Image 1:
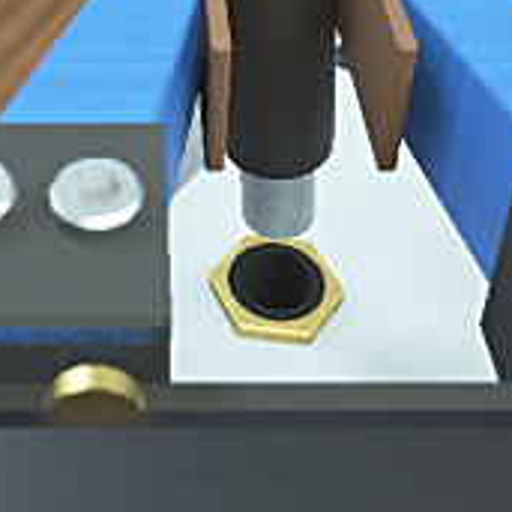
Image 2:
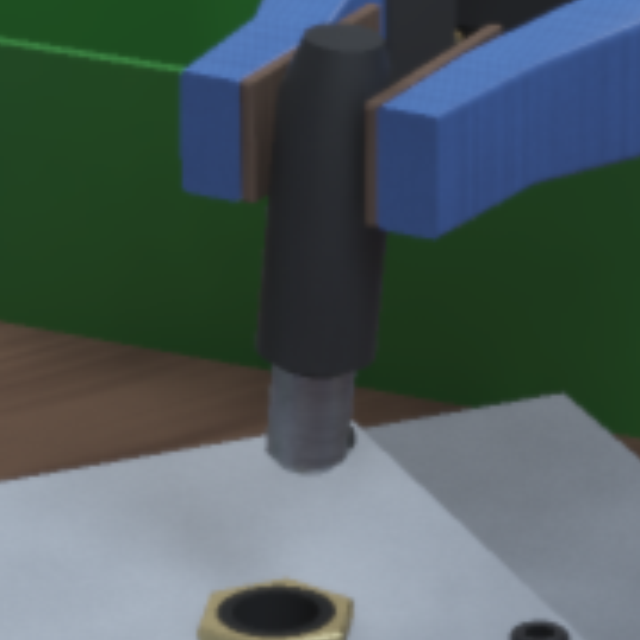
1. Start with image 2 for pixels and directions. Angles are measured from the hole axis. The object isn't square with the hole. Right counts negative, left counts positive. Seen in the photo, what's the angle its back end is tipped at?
-5°
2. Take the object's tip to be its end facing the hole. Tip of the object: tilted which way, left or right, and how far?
5° to the left
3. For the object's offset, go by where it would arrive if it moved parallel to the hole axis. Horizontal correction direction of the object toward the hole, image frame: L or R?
L
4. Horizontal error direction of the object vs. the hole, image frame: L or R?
R
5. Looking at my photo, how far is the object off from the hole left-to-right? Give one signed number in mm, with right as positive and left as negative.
+3.5 mm
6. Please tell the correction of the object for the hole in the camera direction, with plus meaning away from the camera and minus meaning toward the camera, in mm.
-3.3 mm
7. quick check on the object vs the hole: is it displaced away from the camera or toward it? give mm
away from the camera, 3.3 mm
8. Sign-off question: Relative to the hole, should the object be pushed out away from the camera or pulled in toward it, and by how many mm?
In toward the camera, 3.3 mm
